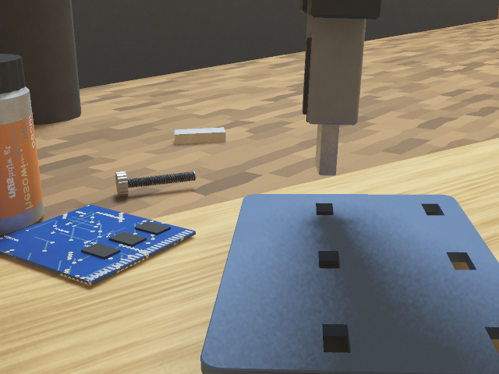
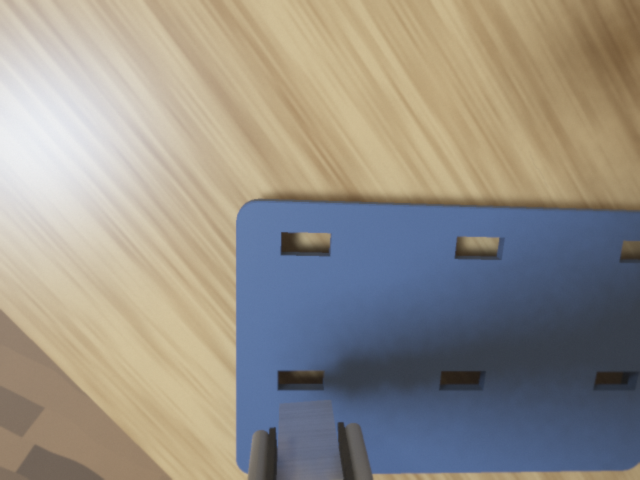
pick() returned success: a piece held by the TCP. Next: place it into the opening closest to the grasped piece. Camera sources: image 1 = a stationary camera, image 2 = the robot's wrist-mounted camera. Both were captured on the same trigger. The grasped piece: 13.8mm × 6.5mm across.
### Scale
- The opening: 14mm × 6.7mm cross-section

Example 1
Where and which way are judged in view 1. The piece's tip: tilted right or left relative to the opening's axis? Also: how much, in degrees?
left, 3°
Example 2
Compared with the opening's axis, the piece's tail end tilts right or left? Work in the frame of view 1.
right
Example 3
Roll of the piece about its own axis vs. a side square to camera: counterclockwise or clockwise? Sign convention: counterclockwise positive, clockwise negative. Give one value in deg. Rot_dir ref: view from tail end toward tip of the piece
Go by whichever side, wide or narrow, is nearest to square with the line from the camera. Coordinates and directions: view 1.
8
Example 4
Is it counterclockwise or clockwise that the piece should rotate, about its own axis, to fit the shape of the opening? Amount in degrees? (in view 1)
clockwise, 5°
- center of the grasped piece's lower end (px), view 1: [325, 171]
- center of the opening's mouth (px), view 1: [324, 208]
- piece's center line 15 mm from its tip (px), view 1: [327, 133]
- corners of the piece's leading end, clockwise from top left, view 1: [316, 166], [330, 166], [334, 175], [319, 175]
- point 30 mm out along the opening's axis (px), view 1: [325, 135]
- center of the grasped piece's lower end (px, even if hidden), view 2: [305, 411]
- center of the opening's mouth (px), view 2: [300, 380]
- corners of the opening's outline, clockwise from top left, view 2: [277, 370], [324, 370], [323, 390], [277, 390]
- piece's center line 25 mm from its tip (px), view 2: [309, 472]
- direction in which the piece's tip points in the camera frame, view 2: [-0.06, -0.21, 0.98]
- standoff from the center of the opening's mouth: 16.0 mm
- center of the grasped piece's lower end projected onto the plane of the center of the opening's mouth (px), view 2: [303, 380]
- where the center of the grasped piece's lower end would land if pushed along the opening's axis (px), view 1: [324, 209]
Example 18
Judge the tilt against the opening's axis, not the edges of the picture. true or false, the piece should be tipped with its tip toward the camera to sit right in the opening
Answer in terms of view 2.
true
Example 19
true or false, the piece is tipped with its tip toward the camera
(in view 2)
false
